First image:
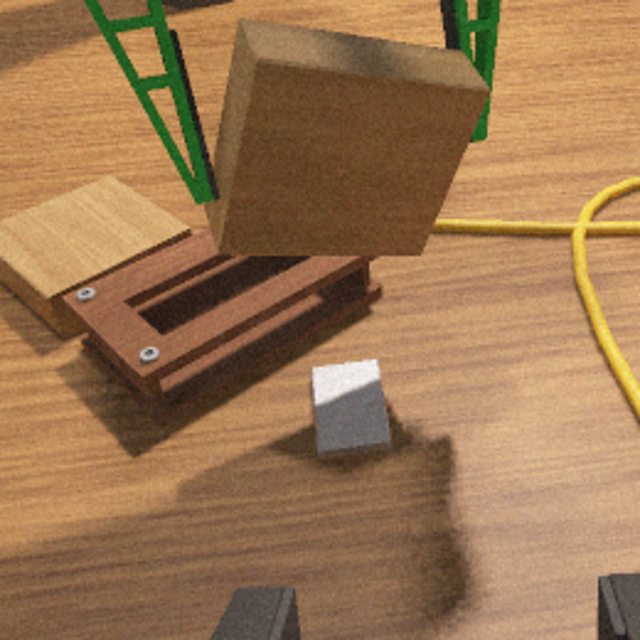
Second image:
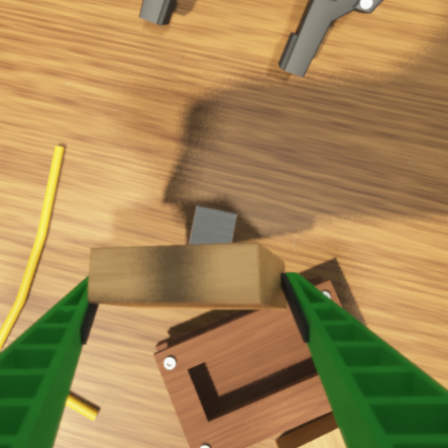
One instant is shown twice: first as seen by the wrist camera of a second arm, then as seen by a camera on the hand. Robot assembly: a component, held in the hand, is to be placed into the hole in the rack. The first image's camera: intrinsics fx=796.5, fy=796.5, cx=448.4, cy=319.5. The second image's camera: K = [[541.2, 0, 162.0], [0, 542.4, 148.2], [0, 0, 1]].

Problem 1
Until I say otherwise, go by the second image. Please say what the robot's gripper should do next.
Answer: Swing the component's tail end 18 degrees right and 10 degrees down in the image, pivoting on its leading end. Turn it 22 degrees counterclockwise, as seen from its tail end. Move the component 22 mm right and 38 mm down in the image. Then guide it straight in.
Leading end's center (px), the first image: x=316, y=235
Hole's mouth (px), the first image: x=230, y=273
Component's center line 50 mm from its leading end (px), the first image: x=368, y=63
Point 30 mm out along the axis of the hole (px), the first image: x=210, y=189
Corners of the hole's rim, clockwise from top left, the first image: x=123, y=300, x=287, y=220, x=330, y=247, x=162, y=336
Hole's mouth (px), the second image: x=262, y=368
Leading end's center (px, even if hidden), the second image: x=214, y=286
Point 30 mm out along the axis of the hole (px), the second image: x=273, y=388
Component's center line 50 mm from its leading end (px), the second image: x=170, y=274
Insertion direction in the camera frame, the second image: [0.04, 0.14, 0.99]
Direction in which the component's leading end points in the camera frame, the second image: [0.35, 0.30, 0.89]
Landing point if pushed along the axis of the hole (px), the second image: x=210, y=278
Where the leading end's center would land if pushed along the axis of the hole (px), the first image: x=330, y=327
